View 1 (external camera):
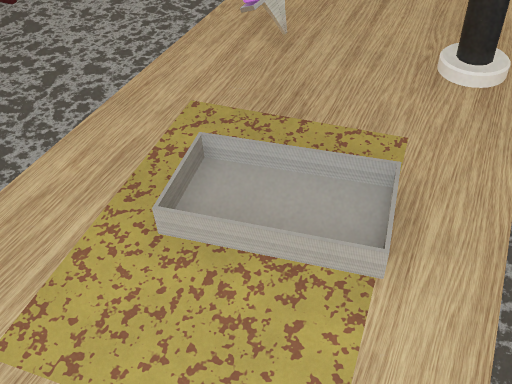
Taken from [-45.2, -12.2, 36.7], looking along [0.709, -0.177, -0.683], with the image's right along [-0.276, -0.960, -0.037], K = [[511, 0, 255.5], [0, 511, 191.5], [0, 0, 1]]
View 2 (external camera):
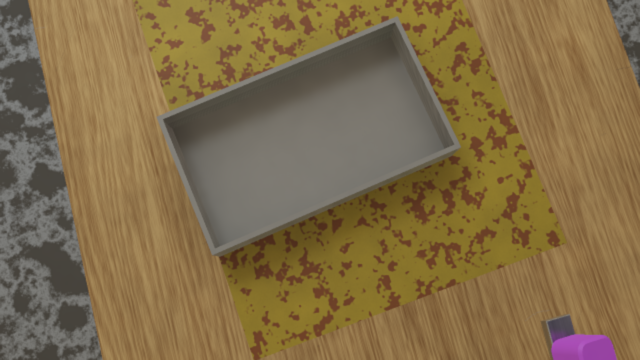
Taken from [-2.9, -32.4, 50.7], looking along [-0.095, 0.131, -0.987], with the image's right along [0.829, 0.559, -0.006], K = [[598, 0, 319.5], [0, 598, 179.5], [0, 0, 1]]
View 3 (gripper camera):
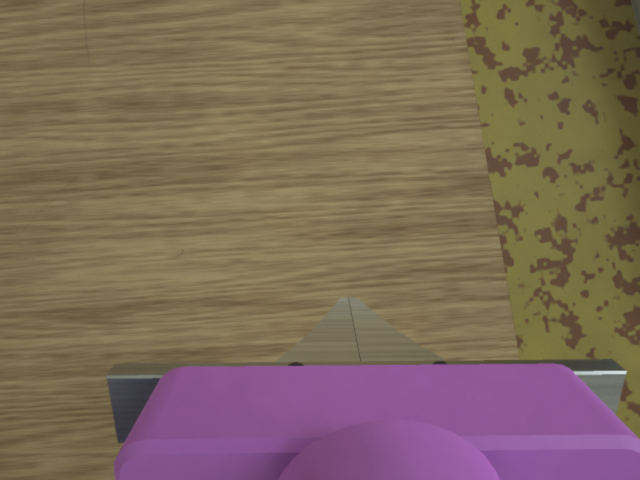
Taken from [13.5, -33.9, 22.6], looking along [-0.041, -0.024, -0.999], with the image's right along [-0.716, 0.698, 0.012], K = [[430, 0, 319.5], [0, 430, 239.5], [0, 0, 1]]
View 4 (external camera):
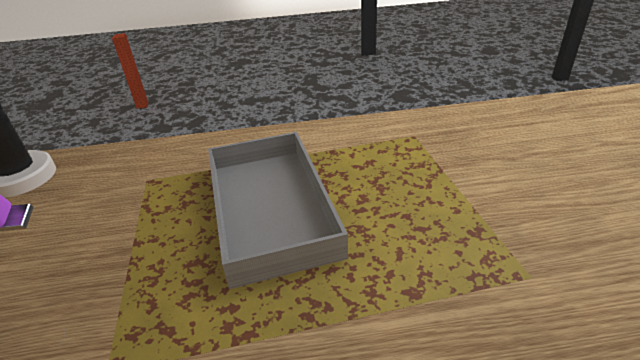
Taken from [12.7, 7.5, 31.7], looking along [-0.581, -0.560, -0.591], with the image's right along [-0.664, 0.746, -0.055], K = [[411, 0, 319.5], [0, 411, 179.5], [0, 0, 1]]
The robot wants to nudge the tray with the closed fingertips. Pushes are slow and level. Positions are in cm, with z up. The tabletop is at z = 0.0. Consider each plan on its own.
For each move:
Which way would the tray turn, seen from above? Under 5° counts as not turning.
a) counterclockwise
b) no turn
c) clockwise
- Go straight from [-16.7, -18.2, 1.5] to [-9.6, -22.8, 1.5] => c
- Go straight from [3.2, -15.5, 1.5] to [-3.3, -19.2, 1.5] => b
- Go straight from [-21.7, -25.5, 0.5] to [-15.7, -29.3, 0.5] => a
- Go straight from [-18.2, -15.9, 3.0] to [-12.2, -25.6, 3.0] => a
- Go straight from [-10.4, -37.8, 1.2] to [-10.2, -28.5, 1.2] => c
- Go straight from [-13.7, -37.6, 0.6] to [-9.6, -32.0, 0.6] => a
